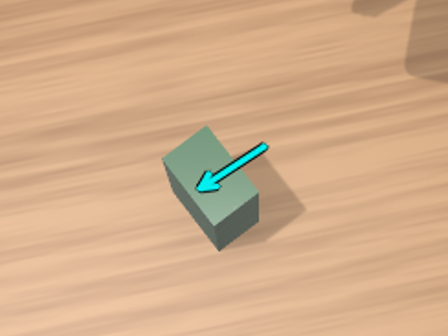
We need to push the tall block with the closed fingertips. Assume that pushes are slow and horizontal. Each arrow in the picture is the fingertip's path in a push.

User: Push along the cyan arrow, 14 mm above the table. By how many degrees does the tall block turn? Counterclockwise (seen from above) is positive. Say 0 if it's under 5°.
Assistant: 39
